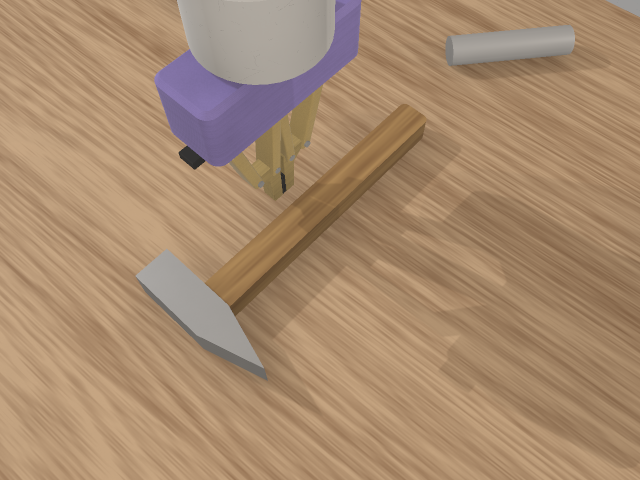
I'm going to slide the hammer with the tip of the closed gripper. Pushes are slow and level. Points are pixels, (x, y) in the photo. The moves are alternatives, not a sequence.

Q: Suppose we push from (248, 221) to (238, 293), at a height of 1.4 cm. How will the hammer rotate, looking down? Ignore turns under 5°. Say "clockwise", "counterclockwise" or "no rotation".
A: clockwise

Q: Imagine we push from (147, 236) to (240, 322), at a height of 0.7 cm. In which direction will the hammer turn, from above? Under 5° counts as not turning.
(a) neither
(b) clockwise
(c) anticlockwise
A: a

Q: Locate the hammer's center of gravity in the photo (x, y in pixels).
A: (213, 297)
